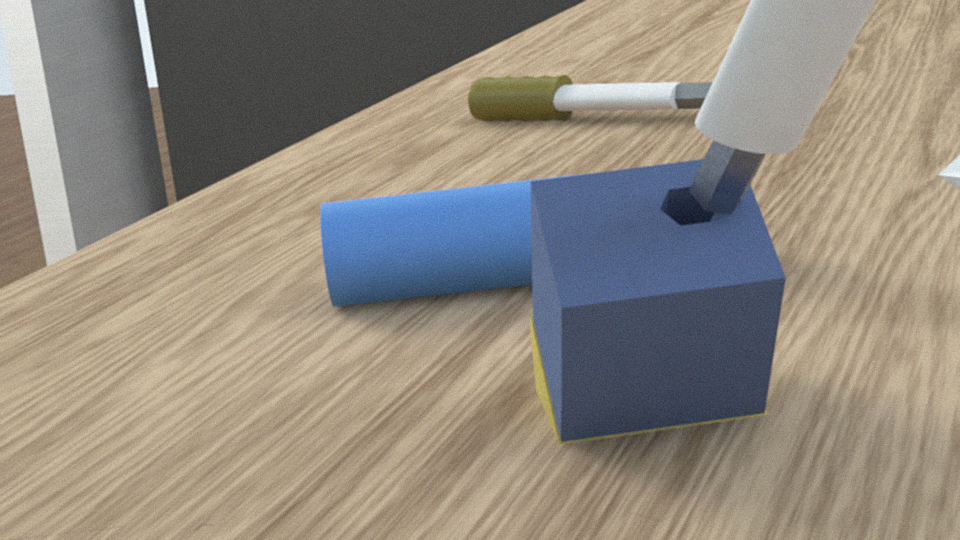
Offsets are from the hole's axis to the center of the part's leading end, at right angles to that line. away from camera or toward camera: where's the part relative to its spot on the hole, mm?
away from camera, 1.4 mm
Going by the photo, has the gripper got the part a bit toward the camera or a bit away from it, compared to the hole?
A bit away from the camera, 1.4 mm.
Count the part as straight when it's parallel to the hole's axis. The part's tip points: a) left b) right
a
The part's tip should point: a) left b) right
b
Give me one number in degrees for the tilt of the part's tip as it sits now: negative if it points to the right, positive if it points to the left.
+16°
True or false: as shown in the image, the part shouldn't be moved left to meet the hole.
False
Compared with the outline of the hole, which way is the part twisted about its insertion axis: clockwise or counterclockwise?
It's twisted clockwise.
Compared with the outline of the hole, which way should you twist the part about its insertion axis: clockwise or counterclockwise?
Twist it counterclockwise.
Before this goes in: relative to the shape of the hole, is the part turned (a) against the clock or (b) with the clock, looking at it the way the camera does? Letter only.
b
